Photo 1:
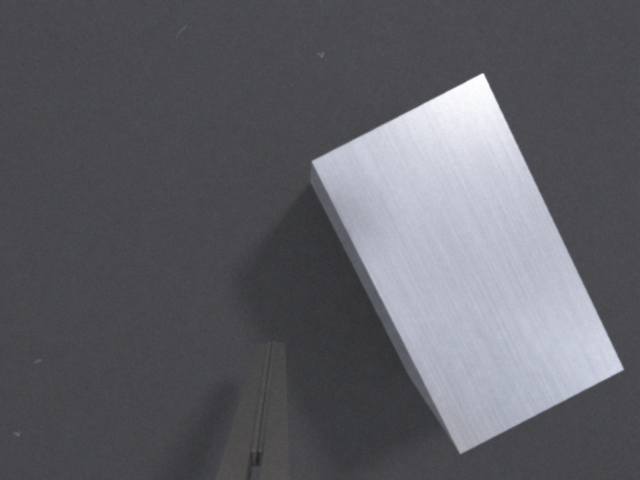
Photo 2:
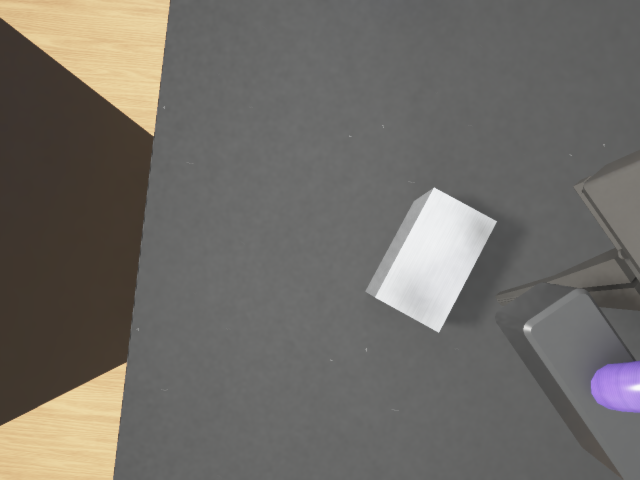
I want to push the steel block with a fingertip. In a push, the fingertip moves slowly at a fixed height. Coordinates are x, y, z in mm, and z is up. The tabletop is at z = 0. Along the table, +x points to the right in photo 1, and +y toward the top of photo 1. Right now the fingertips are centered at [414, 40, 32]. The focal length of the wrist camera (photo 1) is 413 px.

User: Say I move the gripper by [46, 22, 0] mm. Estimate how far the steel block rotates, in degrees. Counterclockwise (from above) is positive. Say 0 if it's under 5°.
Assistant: 0

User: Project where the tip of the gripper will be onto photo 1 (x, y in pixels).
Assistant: [422, 275]
